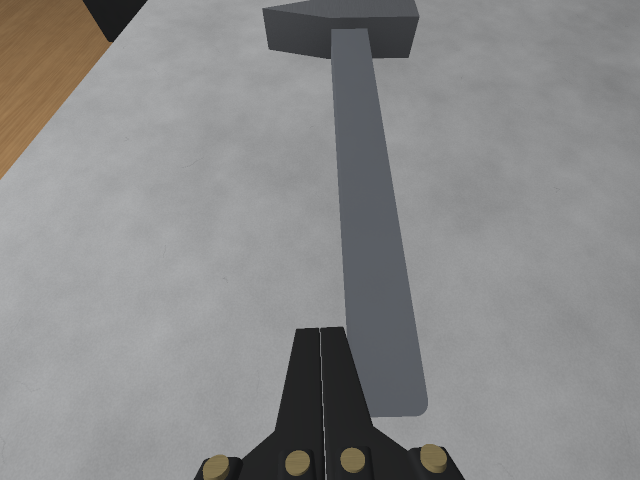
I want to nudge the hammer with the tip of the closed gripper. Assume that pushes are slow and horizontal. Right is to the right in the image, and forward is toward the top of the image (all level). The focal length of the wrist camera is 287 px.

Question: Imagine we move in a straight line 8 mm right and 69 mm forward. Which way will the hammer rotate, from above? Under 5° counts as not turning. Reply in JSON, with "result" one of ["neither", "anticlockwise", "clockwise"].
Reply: {"result": "neither"}

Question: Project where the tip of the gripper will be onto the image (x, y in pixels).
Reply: [336, 201]

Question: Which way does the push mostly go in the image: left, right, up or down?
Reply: up

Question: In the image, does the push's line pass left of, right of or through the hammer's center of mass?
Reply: Through it
